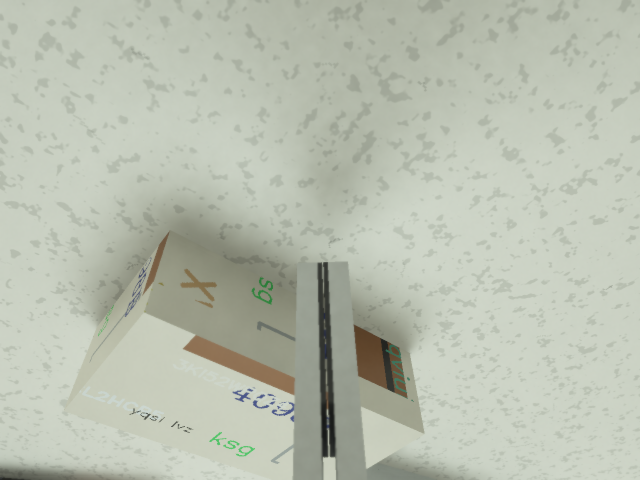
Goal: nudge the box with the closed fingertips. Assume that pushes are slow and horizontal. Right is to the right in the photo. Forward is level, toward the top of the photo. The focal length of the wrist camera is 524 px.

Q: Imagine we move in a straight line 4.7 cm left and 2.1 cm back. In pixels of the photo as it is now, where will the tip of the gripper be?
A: [137, 351]

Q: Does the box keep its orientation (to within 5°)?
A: No

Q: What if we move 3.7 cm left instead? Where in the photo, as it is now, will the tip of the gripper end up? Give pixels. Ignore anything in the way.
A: [163, 293]

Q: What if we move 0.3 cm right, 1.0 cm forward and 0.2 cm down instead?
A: [338, 255]
